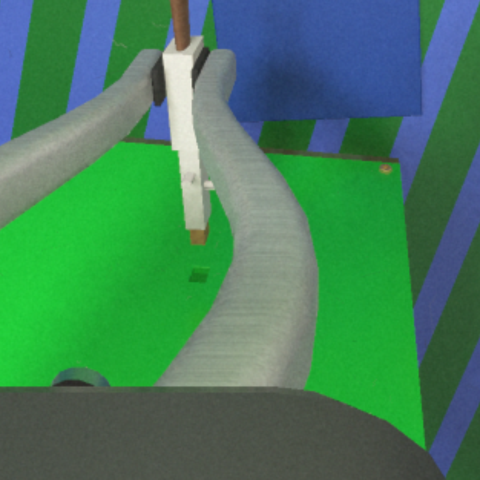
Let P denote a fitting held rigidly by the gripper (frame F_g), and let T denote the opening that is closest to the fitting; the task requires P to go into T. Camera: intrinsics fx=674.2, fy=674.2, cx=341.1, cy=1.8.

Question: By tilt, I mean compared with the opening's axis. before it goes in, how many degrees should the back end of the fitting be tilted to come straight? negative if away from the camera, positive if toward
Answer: -2.1°
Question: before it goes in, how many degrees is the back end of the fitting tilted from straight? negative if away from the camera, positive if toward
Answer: +2.1°
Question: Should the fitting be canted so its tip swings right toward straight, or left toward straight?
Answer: Left
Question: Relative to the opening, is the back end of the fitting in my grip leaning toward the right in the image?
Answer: No
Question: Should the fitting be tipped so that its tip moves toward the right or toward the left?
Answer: Its tip should move toward the left.
